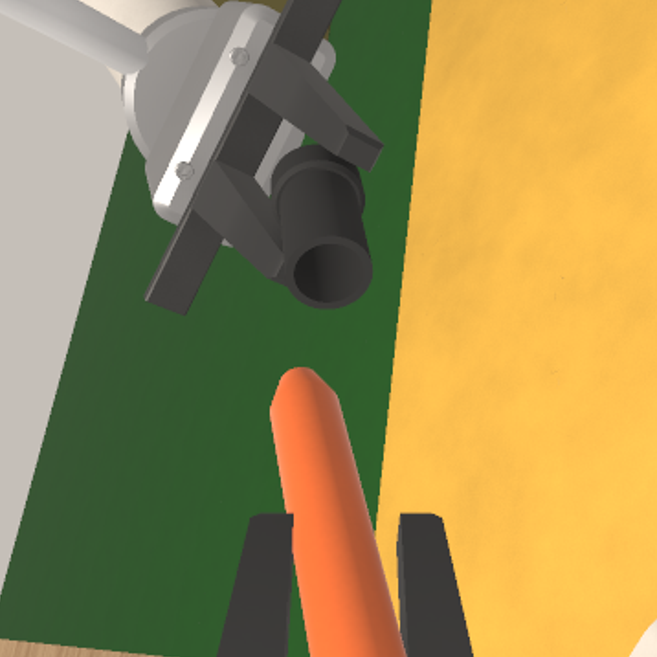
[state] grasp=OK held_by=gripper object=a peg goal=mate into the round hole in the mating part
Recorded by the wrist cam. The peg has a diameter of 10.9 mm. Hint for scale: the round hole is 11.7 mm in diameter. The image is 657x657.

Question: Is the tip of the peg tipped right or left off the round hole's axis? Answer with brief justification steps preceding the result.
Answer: Tip at (299, 382)
30 mm back along its center line: (329, 524)
If it were straight, that would be at (311, 527)
The difference has a component of 18.8 px right
At about 7.51 px/mm, that's 18.8 / 7.51 = 2.5 mm
Its rear end leans asin(2.5 / 30) = 5° that way, so its tip points left
Final answer: left
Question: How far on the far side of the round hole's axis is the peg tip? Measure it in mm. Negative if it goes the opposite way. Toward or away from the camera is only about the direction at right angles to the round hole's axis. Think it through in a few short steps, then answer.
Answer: Tip at (299, 382), round hole at (329, 273)
Gap along the axis ≈ 11.8 mm
Pushed straight in, it lands at (295, 337)
Its miss has a component of 59.8 px farther from the camera
Scale that way ≈ 4.81 px/mm
Offset = 59.8 / 4.81 = 12.4 mm
Final answer: 12.4
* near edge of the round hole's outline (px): (326, 243)
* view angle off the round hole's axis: 34 degrees
